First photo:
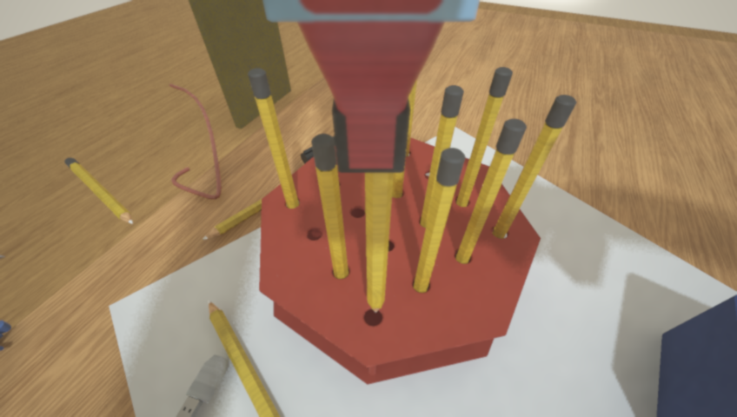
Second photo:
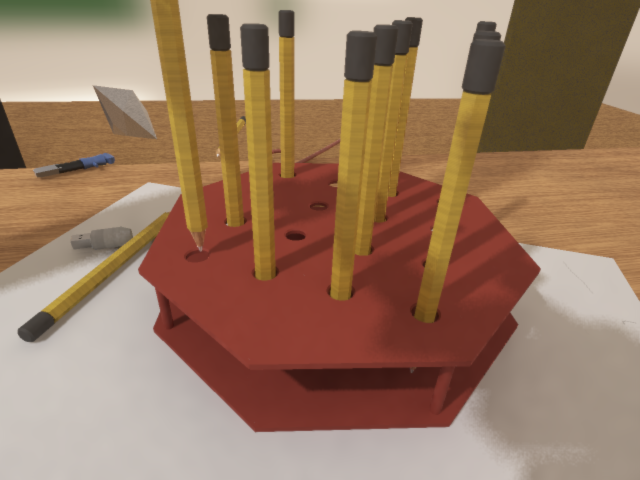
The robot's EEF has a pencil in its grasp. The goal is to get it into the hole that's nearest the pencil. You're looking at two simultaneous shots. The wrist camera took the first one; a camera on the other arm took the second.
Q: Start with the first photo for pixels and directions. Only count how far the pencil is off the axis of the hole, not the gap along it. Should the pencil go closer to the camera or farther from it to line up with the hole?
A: Closer

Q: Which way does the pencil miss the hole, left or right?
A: right
